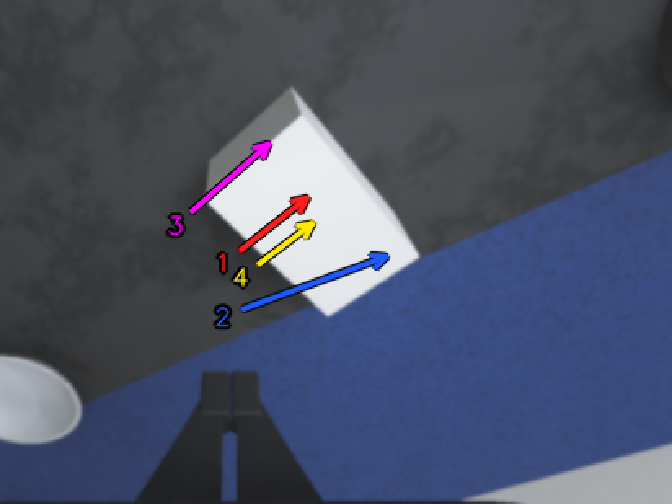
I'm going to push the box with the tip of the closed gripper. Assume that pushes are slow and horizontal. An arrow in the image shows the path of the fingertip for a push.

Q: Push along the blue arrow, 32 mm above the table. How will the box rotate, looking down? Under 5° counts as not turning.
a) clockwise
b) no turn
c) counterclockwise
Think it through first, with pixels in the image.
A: The push goes from (243, 308) to (385, 256).
In the image, it goes mostly right.
The center of mass is at (310, 206). Projected to the push's height, it's at (312, 215).
The push's line passes below the center of mass.
Pushing right, below the center of mass, turns it counterclockwise.
Answer: c
